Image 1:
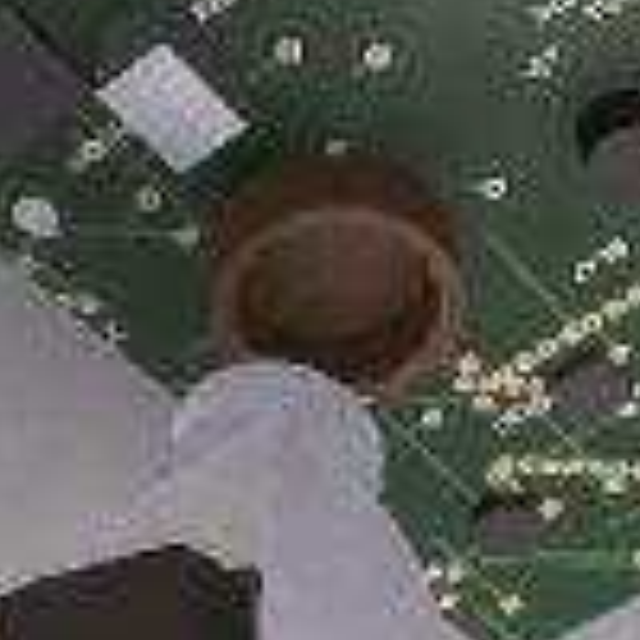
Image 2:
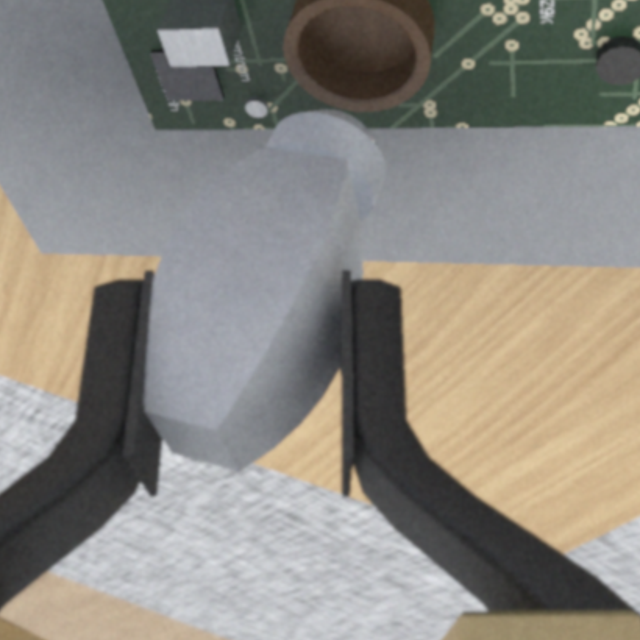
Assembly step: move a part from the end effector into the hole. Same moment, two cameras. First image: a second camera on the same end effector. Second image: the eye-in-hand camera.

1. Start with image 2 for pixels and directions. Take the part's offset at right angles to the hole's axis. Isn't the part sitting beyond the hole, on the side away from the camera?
Yes
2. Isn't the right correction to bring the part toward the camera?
Yes
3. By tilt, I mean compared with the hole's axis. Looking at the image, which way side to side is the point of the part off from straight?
Right
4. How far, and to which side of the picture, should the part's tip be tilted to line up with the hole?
10° to the left
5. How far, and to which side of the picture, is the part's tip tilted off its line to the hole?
10° to the right
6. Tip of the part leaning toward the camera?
Yes
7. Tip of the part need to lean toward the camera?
No
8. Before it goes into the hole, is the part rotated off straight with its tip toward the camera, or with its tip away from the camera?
It's rotated with its tip toward the camera.
